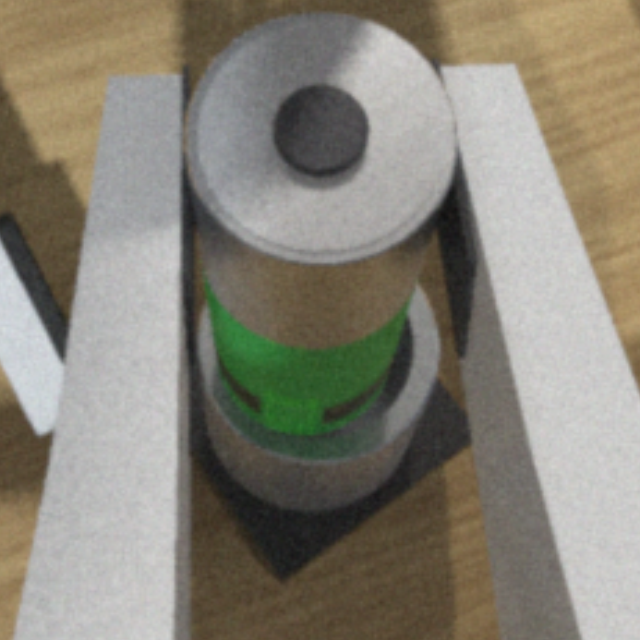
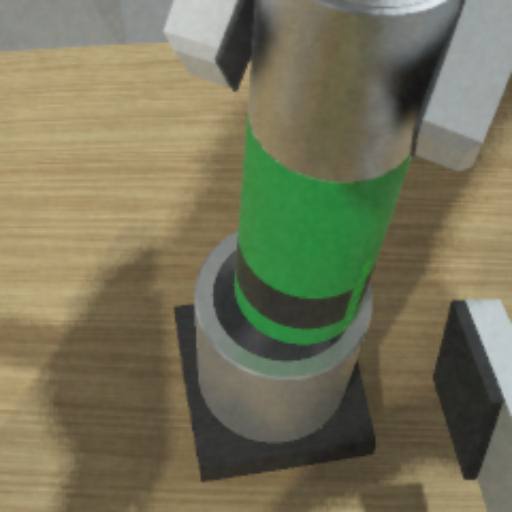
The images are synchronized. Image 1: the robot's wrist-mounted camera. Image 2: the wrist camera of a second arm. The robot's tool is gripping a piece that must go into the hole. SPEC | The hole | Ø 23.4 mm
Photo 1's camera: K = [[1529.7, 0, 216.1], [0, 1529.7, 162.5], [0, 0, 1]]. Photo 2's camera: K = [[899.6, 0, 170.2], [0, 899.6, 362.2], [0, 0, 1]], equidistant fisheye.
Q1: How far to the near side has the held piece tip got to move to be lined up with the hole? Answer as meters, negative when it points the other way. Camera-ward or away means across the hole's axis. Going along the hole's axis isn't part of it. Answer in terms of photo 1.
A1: -0.0015

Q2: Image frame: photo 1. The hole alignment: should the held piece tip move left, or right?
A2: Right

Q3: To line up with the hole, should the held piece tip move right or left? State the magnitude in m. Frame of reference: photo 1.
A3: 0.0017 m right

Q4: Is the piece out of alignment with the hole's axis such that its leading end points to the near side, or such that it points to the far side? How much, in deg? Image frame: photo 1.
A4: 2° to the far side

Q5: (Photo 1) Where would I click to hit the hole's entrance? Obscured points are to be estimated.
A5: [317, 342]

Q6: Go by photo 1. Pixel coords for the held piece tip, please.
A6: [303, 347]

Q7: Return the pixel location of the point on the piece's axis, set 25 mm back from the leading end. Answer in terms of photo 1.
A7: [307, 291]

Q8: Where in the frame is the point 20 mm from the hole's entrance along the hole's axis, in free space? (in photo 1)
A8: [324, 293]

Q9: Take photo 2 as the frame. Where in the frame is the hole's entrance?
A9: [284, 295]

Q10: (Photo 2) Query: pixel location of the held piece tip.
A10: [298, 286]

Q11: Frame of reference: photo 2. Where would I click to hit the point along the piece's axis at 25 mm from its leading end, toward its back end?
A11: [317, 198]

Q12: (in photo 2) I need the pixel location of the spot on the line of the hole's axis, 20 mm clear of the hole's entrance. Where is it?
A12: [293, 232]

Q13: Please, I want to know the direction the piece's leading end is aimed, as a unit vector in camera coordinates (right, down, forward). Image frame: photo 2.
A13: [0.02, 0.41, 0.91]

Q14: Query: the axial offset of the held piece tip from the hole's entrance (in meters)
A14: 0.0025

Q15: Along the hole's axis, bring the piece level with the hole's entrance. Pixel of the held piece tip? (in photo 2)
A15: [297, 293]

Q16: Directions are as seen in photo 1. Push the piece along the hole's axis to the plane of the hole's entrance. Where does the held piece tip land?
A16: [302, 353]

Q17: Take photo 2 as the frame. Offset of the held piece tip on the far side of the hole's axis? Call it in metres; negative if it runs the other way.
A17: 0.0007

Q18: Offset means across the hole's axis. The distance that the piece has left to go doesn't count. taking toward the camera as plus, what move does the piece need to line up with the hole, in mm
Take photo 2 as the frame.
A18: +0.7 mm

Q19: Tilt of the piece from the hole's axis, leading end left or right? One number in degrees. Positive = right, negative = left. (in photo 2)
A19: -1

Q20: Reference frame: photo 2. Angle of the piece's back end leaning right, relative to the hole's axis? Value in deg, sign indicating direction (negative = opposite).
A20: 1
